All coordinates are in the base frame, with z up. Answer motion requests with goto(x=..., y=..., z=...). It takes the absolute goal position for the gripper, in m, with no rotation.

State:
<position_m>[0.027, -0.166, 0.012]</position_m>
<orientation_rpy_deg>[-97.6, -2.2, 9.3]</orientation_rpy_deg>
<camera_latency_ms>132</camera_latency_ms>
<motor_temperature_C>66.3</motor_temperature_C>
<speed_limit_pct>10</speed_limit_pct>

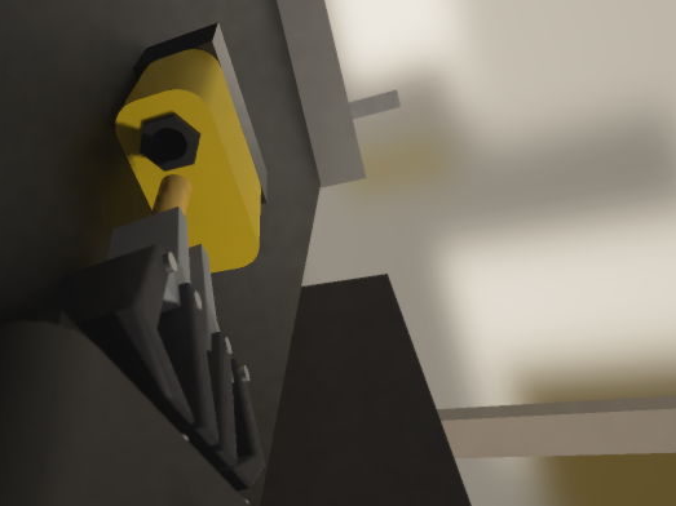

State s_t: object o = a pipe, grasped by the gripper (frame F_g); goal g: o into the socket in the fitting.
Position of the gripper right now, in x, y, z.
[0.027, -0.166, 0.012]
